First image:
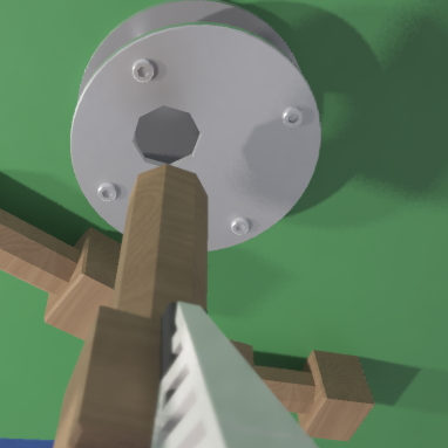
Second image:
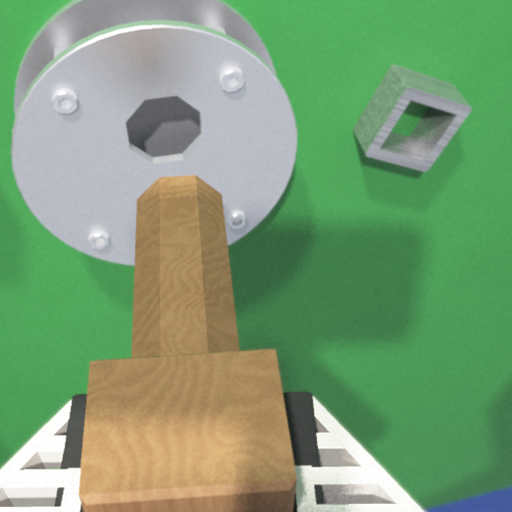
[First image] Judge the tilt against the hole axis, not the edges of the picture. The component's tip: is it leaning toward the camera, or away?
toward

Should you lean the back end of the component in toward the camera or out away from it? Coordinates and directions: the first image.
toward

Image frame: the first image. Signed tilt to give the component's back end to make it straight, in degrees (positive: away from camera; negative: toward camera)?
-4°

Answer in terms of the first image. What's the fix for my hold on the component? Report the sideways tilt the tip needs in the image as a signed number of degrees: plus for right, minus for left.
-5°
